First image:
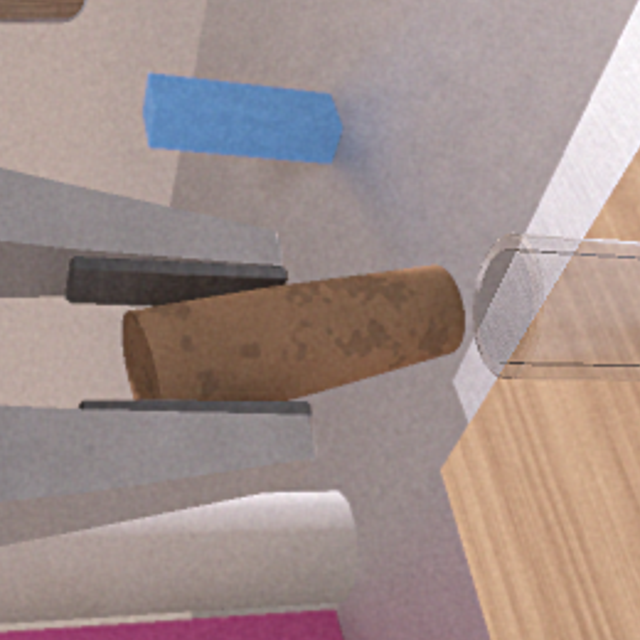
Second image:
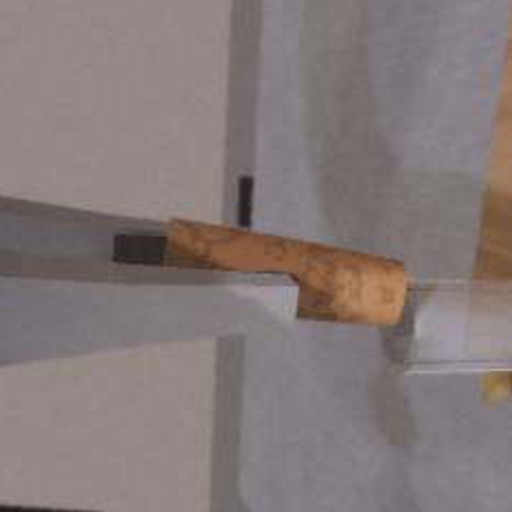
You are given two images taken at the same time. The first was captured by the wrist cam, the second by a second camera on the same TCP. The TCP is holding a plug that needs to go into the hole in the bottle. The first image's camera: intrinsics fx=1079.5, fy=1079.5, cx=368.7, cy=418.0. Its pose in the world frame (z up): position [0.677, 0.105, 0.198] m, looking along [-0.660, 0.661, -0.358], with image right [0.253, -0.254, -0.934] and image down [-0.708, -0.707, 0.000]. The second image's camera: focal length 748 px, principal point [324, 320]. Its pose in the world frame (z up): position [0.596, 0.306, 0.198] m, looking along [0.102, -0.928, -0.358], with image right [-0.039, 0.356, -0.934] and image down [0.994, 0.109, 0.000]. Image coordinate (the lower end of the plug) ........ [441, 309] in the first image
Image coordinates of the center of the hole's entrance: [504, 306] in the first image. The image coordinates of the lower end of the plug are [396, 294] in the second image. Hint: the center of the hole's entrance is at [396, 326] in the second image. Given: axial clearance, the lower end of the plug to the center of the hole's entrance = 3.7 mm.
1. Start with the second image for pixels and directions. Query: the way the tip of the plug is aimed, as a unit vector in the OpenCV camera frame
[0.98, 0.13, 0.17]
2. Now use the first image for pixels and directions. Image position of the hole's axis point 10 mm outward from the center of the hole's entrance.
[423, 303]
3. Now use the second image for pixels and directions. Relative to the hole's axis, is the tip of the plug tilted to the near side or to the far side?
Near side
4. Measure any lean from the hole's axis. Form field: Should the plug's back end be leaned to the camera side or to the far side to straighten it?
The back end should be leaned 11.2° to the camera side.
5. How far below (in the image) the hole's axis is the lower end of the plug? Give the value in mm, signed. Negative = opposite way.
-5.4
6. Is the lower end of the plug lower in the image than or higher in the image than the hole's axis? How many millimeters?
5.4 mm higher
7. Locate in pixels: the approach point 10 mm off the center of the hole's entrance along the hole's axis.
[343, 326]
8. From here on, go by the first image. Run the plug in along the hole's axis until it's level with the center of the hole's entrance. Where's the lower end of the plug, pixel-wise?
[468, 310]
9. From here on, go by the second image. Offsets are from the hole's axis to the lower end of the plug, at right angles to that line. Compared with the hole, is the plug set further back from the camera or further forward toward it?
Further forward
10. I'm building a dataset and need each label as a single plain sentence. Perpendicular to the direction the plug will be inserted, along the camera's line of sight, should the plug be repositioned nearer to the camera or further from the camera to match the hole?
It should be repositioned further from the camera.
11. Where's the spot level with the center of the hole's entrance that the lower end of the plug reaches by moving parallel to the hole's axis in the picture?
[416, 294]
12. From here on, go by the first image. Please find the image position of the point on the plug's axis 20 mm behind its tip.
[288, 342]
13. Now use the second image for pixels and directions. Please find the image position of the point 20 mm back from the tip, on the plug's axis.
[274, 276]
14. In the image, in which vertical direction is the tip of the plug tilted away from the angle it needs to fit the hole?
Down
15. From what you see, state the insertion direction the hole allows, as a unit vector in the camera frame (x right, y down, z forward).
[0.93, 0.00, 0.36]
